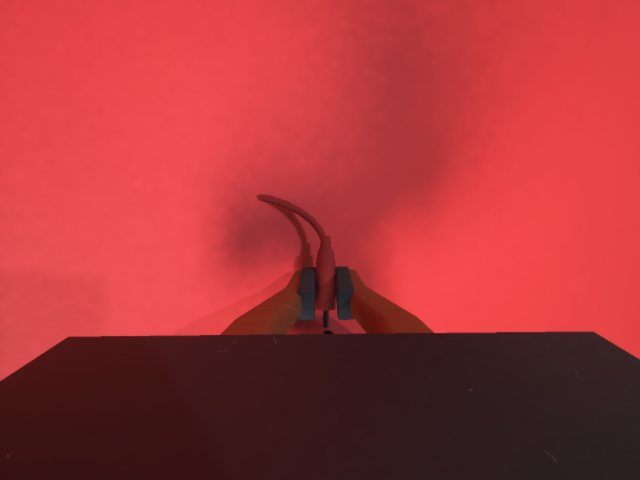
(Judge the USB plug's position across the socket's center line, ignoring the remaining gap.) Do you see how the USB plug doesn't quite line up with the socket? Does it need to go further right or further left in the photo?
It needs to go further right.
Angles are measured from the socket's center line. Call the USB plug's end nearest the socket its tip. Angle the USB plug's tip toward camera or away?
away
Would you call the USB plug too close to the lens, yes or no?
No
